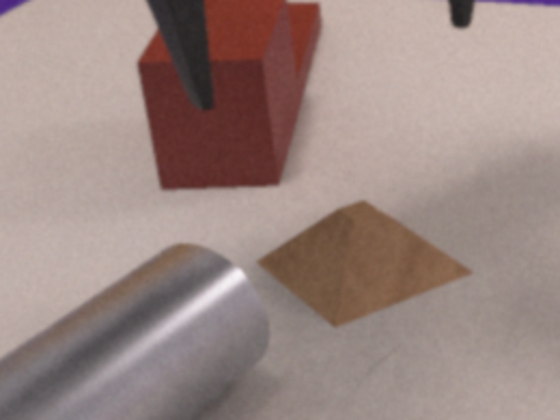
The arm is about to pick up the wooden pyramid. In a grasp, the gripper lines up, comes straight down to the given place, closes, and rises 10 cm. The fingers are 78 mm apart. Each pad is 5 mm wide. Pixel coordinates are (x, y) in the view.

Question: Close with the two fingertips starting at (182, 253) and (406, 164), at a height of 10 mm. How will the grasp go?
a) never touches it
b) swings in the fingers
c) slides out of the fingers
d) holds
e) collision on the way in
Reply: a
